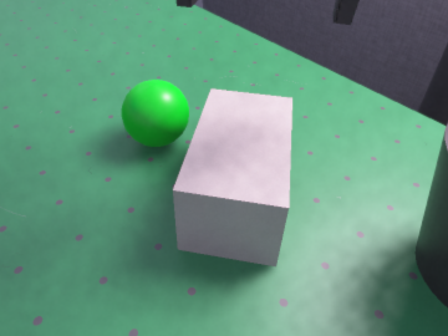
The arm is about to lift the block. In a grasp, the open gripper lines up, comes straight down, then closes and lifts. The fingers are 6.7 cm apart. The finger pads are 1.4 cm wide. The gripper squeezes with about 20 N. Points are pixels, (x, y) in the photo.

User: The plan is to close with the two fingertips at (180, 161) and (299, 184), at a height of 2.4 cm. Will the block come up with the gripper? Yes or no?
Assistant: Yes
